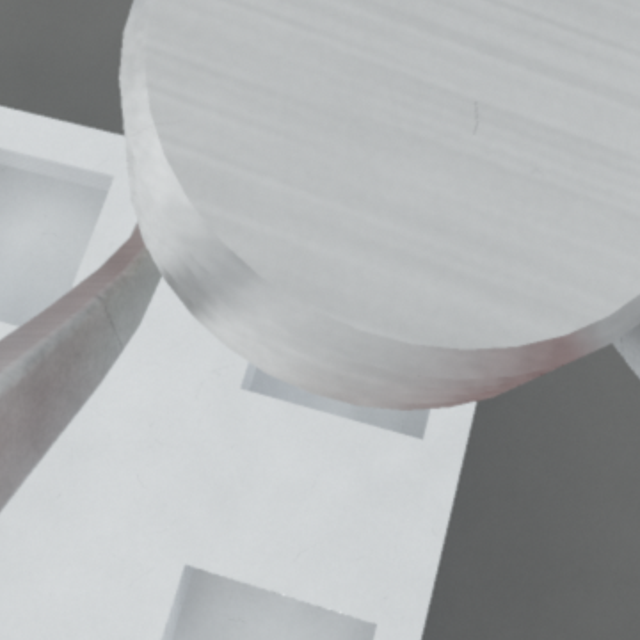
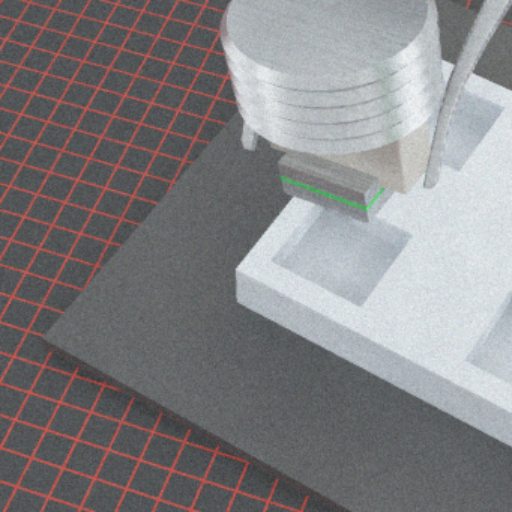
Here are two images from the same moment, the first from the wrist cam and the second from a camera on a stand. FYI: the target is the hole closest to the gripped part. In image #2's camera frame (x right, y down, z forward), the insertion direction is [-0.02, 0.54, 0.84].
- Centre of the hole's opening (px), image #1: (355, 325)
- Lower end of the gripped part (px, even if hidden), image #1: (335, 253)
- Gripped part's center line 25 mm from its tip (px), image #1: (370, 193)
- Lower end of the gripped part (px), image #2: (353, 177)
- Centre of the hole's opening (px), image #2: (342, 247)
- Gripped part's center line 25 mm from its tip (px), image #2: (341, 106)
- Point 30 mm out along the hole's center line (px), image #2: (346, 180)
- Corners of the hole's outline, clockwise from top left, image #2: (324, 190), (413, 234), (360, 307), (269, 260)
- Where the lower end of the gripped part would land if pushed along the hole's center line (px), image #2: (348, 251)
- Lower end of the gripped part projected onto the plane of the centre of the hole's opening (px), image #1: (342, 320)

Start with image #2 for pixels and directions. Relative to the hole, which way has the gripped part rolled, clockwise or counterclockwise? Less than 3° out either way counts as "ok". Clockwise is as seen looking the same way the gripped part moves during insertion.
ok

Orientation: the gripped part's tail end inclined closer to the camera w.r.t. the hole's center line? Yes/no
No

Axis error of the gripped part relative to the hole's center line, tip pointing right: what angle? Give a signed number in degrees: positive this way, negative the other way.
10.2

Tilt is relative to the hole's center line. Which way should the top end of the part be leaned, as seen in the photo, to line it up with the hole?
Right

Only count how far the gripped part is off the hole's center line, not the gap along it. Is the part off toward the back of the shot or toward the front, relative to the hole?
Toward the front

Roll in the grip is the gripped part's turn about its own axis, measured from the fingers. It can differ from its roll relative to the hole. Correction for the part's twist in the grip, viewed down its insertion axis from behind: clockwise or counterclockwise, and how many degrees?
Counterclockwise 18.9°
